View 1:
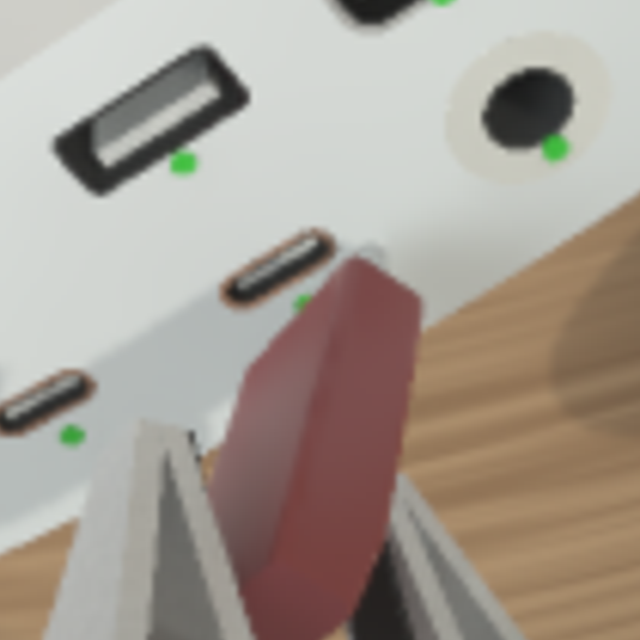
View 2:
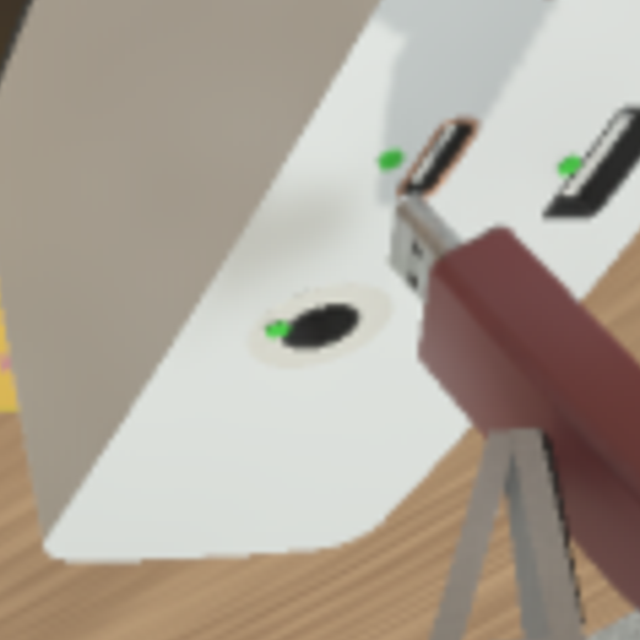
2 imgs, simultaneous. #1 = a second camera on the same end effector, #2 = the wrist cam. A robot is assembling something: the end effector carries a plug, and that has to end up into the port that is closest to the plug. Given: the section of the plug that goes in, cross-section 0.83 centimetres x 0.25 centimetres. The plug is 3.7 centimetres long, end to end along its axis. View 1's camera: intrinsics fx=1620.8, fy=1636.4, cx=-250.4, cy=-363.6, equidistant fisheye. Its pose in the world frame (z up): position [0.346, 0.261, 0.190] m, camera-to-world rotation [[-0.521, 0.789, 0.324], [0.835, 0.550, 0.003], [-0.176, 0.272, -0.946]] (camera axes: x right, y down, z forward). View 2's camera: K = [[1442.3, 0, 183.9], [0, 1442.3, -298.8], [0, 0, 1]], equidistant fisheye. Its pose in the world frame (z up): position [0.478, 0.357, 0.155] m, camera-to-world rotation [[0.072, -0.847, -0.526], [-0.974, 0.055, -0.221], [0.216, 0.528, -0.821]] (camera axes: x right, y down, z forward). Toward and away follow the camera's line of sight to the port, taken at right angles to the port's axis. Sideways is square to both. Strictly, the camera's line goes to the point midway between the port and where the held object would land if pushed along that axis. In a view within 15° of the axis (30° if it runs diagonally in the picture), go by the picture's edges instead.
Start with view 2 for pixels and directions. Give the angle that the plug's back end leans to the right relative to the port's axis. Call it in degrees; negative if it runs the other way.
16
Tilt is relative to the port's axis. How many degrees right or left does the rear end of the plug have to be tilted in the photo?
16° left.
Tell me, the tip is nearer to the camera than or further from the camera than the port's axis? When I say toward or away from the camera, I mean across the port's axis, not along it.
further
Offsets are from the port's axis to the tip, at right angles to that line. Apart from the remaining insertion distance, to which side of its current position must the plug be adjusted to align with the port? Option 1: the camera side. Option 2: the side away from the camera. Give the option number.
1
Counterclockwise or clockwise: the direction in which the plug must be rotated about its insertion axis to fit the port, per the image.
clockwise
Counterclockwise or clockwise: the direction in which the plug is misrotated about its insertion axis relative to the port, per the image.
counterclockwise
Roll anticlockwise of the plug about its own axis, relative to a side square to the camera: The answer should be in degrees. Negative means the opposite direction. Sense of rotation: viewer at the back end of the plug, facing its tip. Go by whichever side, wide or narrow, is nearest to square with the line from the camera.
-27
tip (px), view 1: (346, 283)
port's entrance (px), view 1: (277, 270)
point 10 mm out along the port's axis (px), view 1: (291, 359)
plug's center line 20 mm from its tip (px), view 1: (306, 450)
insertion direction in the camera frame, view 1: [0.18, -0.27, 0.95]
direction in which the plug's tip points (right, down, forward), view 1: [0.43, -0.16, 0.89]
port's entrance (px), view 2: (438, 160)
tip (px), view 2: (403, 228)
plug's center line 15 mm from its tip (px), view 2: (527, 368)
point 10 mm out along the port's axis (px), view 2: (485, 265)
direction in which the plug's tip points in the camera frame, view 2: [-0.48, -0.44, 0.76]
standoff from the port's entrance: 3.1 mm
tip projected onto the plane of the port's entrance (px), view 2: (389, 196)
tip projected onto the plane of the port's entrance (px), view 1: (341, 257)
